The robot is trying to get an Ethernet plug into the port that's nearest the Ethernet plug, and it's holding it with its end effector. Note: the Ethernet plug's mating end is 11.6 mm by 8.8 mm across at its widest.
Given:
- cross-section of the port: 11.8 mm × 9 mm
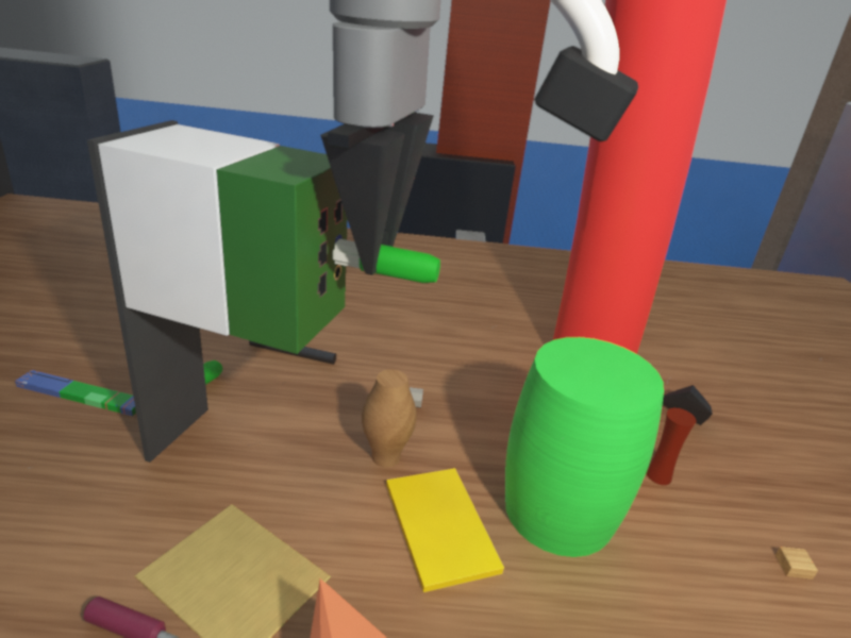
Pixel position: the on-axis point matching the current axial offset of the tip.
(335, 256)

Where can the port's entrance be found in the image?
(323, 253)

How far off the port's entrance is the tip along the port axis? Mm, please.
7.0 mm

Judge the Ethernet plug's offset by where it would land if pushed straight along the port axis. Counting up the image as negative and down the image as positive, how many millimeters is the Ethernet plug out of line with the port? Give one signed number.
-3.0 mm

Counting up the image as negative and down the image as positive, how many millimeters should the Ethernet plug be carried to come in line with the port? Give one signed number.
+3.0 mm

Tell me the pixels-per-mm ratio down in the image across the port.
1.9

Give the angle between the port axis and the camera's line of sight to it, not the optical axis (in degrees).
65°

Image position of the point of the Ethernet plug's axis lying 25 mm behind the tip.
(381, 259)

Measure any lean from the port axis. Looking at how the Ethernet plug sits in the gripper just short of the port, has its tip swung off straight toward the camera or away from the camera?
Its tip has swung 4° toward the camera.

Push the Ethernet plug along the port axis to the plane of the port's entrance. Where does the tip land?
(325, 248)

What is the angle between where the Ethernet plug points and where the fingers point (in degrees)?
91°

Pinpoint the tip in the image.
(336, 251)

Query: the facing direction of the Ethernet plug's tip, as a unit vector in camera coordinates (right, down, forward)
[-0.97, -0.20, 0.17]

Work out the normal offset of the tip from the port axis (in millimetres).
3.1 mm
